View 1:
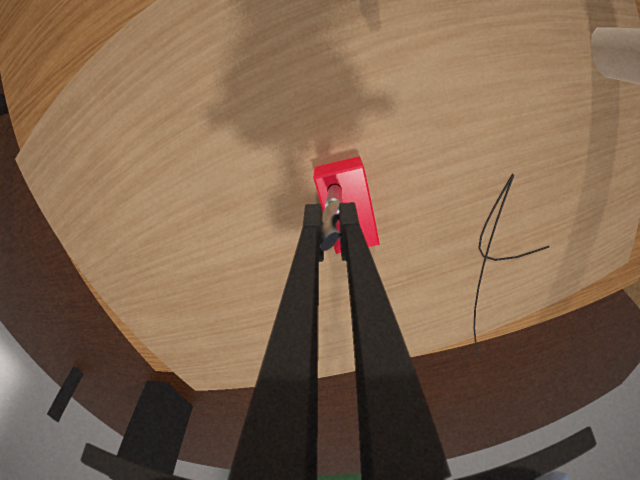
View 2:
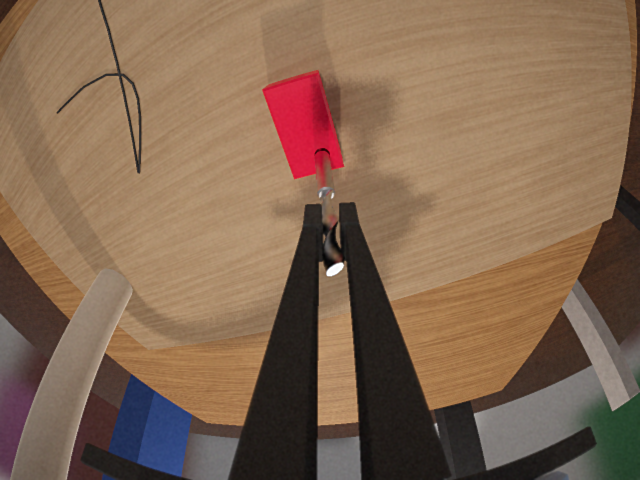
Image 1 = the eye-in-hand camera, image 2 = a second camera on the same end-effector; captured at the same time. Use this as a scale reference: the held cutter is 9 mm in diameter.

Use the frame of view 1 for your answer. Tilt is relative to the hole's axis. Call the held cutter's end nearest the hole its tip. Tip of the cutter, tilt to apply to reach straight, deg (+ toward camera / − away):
9°
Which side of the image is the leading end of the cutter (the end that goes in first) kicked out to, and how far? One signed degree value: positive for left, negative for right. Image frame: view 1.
-2°
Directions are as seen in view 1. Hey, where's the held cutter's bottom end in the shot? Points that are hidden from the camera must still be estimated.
(335, 191)
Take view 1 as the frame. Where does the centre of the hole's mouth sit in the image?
(334, 190)
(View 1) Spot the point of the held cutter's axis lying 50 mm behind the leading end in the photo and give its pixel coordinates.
(332, 214)
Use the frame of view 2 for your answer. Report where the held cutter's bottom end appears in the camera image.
(321, 156)
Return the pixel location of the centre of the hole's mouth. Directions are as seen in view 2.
(322, 155)
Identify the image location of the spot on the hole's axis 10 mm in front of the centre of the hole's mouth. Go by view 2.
(322, 161)
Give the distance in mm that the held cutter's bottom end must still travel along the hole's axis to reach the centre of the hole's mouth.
2 mm
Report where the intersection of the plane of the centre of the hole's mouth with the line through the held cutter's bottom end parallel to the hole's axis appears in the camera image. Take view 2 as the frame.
(321, 155)
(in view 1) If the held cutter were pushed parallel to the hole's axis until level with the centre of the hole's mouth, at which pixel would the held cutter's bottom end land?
(335, 190)
